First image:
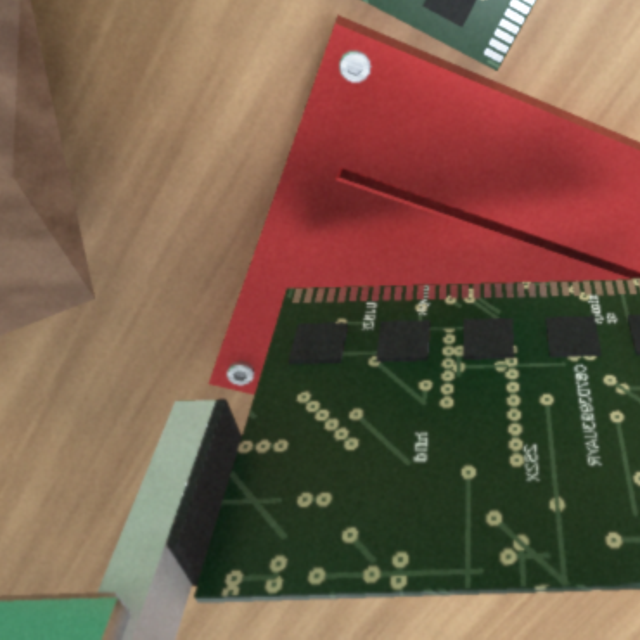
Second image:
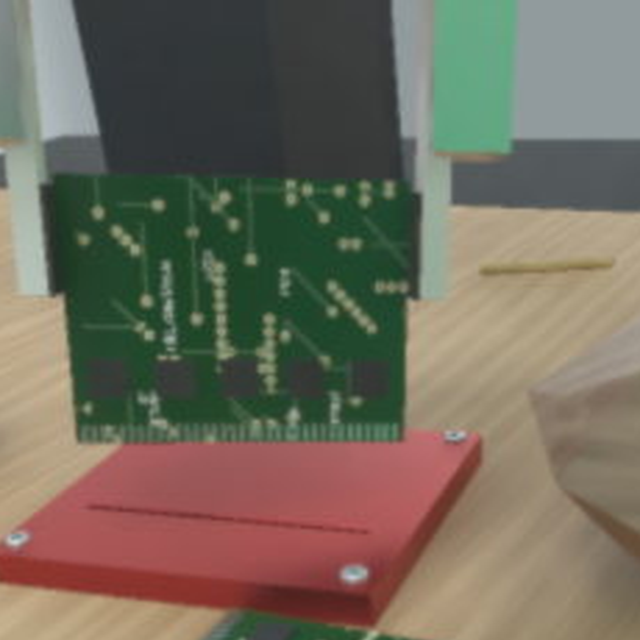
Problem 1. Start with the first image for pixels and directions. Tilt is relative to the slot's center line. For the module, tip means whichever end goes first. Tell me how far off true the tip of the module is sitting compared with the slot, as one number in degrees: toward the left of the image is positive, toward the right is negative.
-10°
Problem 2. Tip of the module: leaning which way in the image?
Right
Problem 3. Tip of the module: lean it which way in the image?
Left
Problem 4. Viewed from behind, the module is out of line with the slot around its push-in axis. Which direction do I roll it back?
Clockwise
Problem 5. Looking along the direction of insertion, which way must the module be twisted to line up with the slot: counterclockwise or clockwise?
clockwise
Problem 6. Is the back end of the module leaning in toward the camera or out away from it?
away
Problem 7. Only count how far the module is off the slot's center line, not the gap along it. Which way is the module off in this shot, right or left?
It's off to the left.
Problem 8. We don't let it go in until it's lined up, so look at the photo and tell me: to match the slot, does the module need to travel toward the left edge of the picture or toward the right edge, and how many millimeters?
Toward the right edge, 7.6 mm
